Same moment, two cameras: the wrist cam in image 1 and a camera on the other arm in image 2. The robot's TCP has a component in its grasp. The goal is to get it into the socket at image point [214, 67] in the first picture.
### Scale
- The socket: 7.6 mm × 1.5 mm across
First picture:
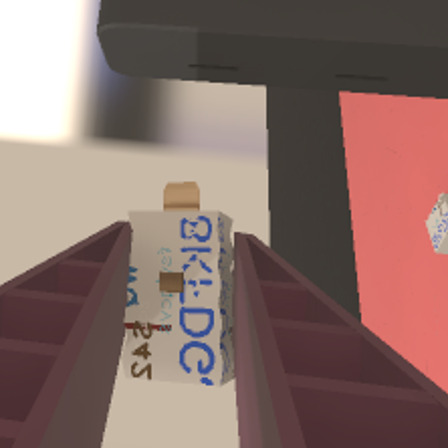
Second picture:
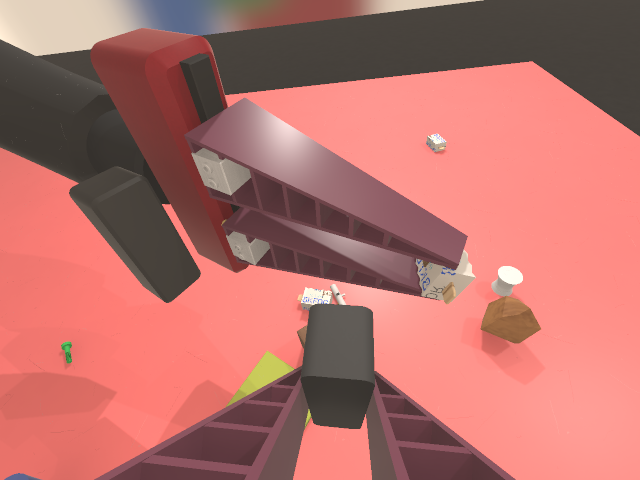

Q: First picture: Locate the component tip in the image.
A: [181, 182]

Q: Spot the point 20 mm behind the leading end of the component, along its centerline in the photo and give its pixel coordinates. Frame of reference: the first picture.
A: [181, 296]

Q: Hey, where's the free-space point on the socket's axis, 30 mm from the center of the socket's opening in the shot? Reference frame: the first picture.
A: [205, 289]

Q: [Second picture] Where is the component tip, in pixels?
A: [450, 300]

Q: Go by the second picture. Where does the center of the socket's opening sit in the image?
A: [349, 327]

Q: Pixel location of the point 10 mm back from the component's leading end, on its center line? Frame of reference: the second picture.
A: [445, 279]

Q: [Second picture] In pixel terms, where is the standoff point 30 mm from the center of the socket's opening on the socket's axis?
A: [351, 263]

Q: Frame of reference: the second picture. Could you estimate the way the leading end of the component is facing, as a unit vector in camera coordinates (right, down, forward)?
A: [-0.09, 0.71, -0.70]

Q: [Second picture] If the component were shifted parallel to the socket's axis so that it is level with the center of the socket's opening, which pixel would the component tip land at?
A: [457, 328]

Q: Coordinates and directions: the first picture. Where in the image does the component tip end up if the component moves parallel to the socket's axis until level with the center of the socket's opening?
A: [185, 126]

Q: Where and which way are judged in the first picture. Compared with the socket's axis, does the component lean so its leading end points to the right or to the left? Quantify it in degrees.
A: 3° left

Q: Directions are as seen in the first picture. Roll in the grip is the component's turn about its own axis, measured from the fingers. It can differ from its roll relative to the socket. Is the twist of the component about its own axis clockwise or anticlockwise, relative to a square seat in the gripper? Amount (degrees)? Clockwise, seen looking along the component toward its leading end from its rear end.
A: 14° anticlockwise

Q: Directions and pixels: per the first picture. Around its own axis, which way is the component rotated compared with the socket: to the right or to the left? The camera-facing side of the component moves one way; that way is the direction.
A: Left

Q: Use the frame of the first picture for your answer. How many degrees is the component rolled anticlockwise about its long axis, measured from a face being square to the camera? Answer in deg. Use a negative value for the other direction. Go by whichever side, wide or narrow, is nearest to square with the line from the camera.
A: 15

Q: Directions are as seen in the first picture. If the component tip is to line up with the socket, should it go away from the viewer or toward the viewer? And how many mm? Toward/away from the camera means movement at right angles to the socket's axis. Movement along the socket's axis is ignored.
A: 37.9 mm toward

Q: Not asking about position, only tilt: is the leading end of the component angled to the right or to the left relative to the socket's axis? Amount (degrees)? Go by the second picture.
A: 1° right

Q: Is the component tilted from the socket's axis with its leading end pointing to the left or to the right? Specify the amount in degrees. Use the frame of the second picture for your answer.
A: 1° right
